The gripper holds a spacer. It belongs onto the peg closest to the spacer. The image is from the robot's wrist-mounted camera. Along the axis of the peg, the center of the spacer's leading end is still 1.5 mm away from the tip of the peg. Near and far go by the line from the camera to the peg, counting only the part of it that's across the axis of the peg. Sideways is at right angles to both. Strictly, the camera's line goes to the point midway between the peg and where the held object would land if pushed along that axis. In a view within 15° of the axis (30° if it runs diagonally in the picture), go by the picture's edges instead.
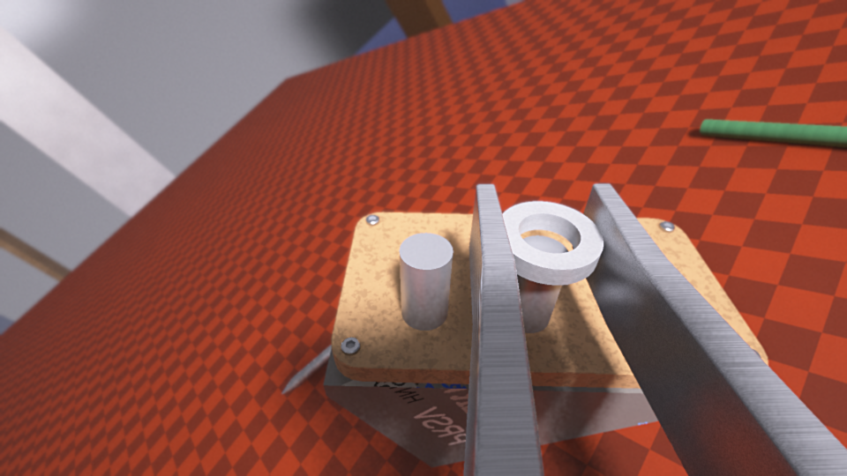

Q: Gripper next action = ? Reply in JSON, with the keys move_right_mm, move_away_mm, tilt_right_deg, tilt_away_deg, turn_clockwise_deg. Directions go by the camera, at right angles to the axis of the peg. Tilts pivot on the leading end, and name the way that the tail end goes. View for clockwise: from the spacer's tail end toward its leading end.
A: {"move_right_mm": -0.1, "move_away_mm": 0.0, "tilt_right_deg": 0, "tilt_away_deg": 0, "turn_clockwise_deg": 0}
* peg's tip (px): (543, 253)
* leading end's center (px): (544, 248)
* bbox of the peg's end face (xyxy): [516, 235, 570, 272]
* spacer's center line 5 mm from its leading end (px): (549, 232)
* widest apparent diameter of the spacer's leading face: 104 px
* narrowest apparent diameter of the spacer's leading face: 65 px
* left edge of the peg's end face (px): (516, 246)
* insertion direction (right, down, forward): [-0.01, 0.75, 0.67]
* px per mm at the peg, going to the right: 4.4
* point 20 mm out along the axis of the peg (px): (563, 182)
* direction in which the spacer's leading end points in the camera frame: [-0.02, 0.75, 0.66]
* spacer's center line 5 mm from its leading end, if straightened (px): (549, 232)
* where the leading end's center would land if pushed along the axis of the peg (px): (543, 253)
